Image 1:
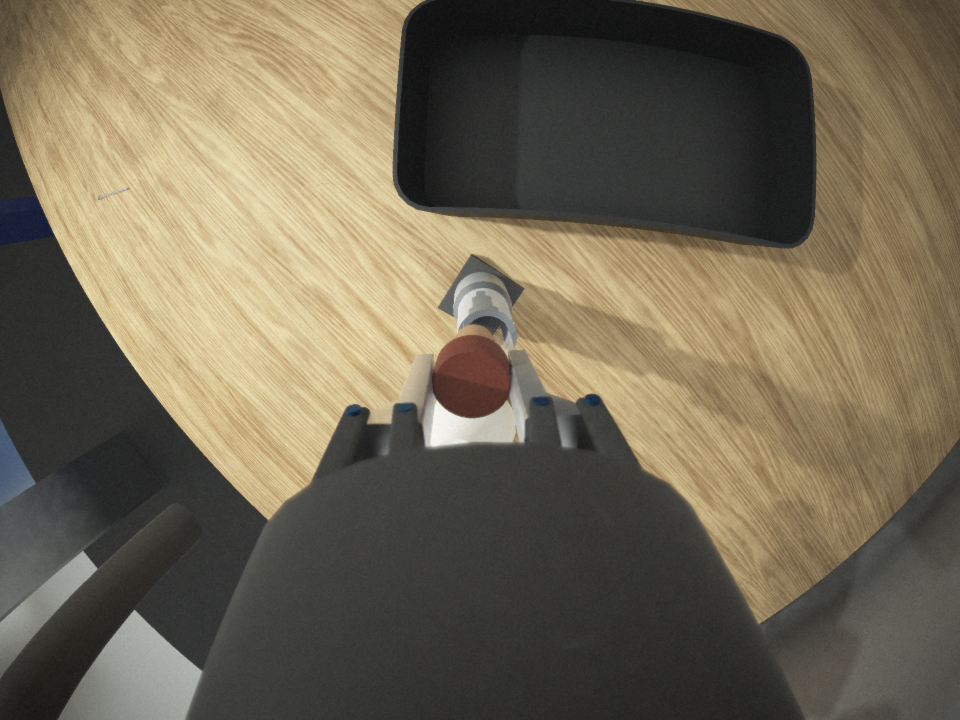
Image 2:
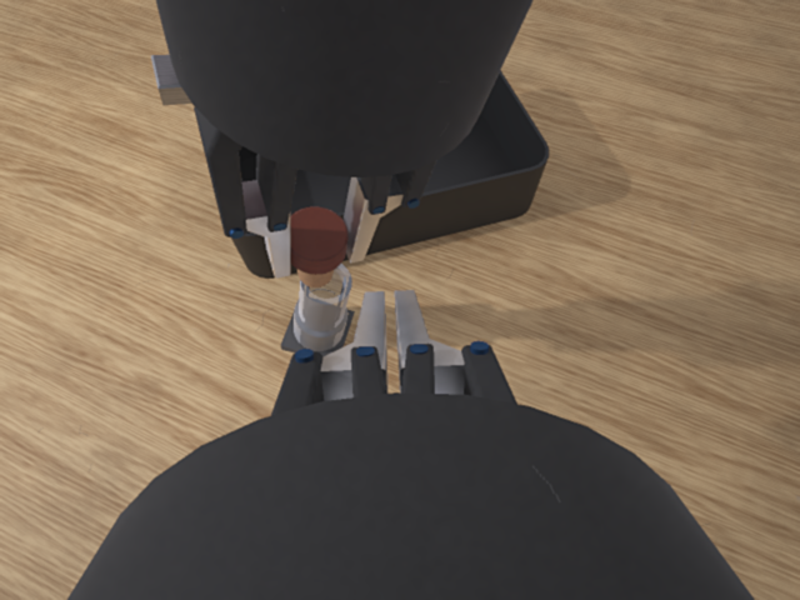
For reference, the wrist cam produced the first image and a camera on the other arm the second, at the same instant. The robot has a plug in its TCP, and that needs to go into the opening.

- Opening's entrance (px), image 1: (487, 337)
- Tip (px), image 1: (474, 343)
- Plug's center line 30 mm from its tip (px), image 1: (471, 374)
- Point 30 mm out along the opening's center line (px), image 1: (491, 365)
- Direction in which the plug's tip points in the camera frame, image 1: [0.01, -0.42, 0.91]
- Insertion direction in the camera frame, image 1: [-0.04, -0.41, 0.91]
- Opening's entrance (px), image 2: (326, 280)
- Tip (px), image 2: (315, 272)
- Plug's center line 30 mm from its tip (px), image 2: (316, 242)
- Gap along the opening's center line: 10 mm
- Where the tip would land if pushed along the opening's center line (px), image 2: (314, 281)
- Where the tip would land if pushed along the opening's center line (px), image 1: (473, 335)

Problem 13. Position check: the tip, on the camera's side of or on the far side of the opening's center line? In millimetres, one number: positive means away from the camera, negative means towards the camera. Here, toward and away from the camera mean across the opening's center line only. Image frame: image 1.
-2

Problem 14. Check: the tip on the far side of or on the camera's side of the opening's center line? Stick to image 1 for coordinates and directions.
Camera's side

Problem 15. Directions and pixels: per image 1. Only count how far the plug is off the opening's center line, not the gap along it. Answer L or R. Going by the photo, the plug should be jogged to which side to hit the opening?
R
